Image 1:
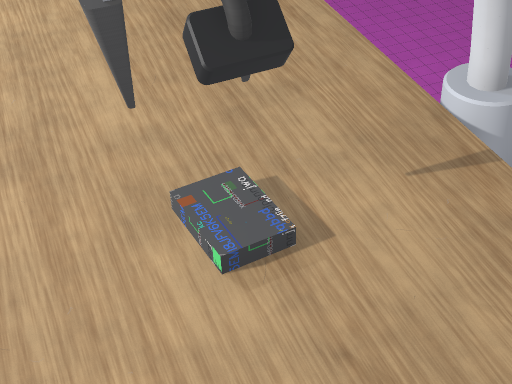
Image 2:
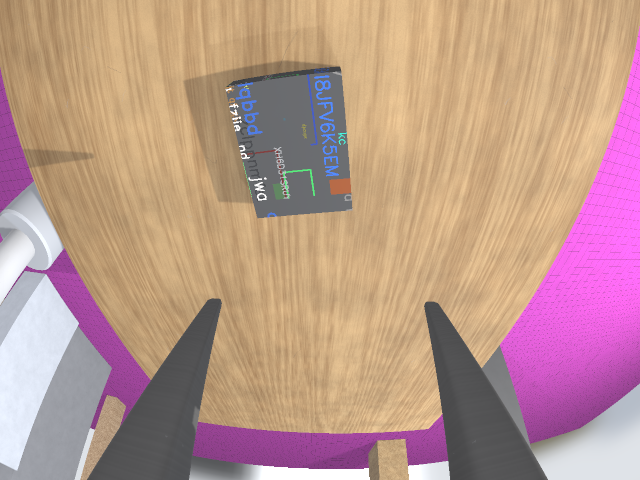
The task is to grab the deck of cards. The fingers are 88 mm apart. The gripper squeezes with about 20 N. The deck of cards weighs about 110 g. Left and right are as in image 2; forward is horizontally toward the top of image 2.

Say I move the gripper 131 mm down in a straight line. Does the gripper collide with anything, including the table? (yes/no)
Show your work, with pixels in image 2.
Path of the gripper's tip: (323, 304) to (324, 165)
Height above the table: 126 mm to -4 mm
After 107 mm, a finger hits the deck of cards at (258, 178).
Answer: yes
